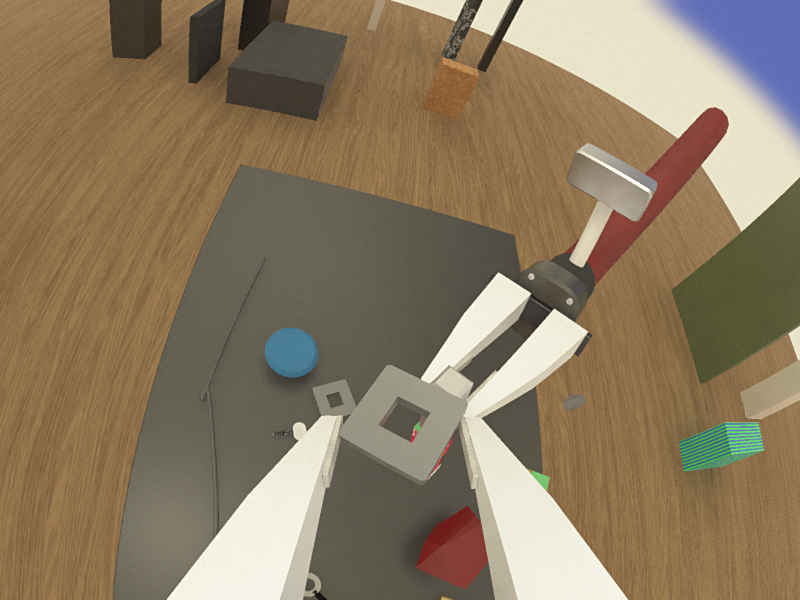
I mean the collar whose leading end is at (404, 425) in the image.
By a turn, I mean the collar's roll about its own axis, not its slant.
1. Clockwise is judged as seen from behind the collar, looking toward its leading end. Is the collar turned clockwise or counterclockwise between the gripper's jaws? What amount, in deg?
Clockwise, 30°

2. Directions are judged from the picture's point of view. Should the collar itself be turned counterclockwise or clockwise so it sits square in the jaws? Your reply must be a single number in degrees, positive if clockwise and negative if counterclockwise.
-30

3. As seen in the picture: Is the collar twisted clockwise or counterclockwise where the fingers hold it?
Clockwise
